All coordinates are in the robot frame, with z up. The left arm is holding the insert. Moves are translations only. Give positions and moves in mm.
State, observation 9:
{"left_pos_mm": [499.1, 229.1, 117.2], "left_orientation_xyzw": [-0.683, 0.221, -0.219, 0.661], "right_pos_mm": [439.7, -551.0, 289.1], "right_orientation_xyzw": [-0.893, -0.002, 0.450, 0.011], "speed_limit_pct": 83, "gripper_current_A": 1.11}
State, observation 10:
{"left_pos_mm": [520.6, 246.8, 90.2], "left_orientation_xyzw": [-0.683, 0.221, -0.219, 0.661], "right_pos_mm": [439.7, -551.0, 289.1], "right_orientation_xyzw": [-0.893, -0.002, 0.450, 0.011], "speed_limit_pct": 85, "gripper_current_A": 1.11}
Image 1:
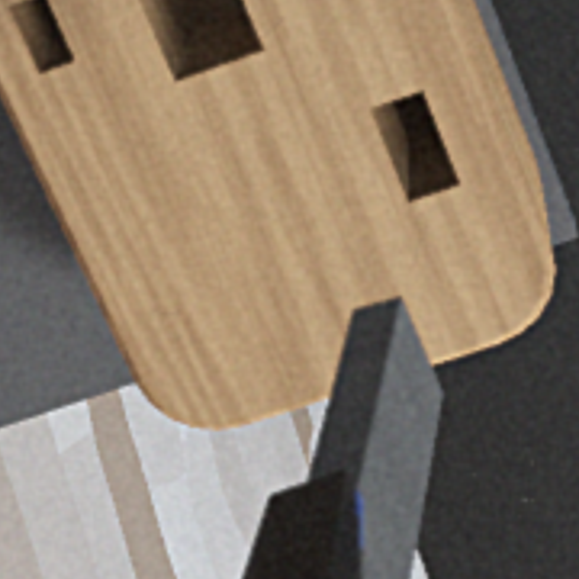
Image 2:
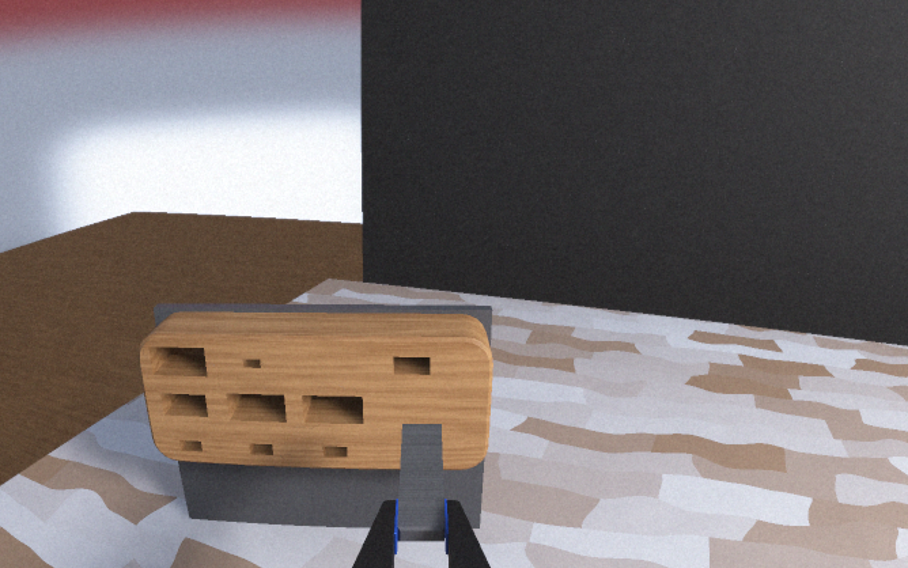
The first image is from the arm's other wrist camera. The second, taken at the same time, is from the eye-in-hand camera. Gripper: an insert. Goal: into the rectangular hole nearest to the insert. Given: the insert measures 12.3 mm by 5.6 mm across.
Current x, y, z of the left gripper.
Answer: [520.6, 246.8, 90.2]
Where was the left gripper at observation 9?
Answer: [499.1, 229.1, 117.2]
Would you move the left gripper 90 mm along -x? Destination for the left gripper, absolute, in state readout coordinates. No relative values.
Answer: [430.6, 246.8, 90.2]
